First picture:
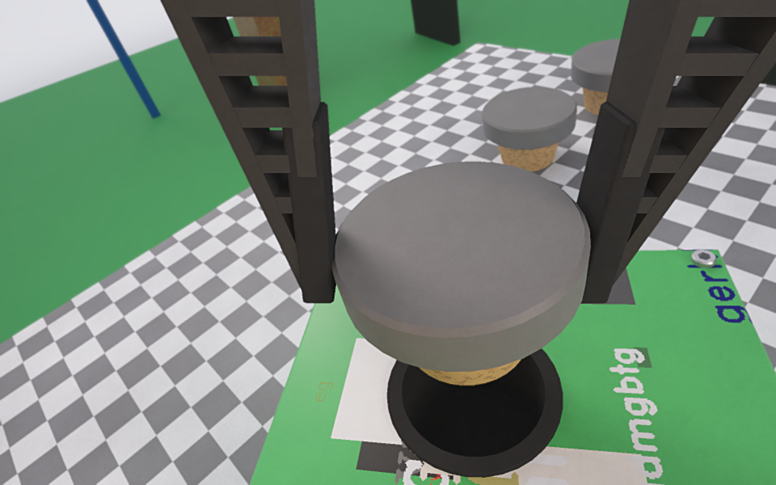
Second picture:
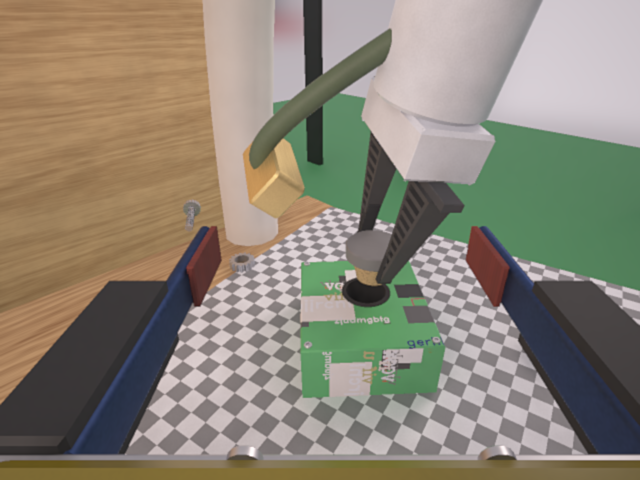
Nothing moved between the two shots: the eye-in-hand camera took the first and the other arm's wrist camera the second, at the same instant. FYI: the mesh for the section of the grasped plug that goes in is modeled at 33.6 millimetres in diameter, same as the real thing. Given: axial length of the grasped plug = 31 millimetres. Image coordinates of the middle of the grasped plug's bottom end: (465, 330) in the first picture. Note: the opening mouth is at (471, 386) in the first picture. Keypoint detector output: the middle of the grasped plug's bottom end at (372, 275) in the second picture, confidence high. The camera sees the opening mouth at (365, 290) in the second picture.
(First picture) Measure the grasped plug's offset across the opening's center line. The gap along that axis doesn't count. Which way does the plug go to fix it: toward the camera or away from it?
Toward the camera, 5.1 mm.
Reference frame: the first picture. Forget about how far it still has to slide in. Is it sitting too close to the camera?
No
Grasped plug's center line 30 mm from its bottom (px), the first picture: (453, 232)
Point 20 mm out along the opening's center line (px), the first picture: (464, 336)
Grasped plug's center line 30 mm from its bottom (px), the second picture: (374, 244)
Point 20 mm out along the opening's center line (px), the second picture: (367, 271)
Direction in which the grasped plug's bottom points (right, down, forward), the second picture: [0.00, 0.87, 0.50]
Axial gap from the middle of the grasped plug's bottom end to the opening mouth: 15.3 mm
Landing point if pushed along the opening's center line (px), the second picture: (371, 290)
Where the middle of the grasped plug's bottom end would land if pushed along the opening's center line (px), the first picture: (469, 368)
